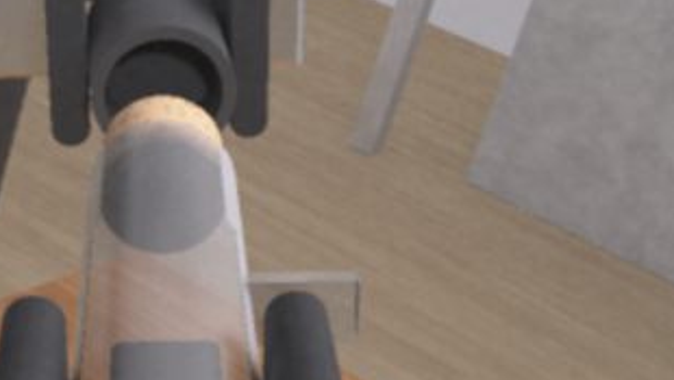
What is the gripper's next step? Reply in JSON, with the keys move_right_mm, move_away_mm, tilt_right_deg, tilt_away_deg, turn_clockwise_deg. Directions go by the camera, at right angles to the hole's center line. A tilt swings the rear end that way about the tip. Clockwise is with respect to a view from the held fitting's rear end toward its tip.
{"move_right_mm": 1.4, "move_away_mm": -1.5, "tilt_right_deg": 4, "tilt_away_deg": 0, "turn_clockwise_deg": 0}
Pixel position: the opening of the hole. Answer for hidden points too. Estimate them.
[163, 94]
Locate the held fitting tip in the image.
[162, 147]
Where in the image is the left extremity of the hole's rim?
[105, 105]
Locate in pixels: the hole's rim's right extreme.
[222, 83]
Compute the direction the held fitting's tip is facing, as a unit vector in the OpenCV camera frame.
[-0.02, -0.36, 0.93]
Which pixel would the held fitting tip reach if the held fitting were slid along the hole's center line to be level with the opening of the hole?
[155, 107]
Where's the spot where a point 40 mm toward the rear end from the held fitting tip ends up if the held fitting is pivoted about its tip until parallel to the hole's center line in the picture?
[198, 354]
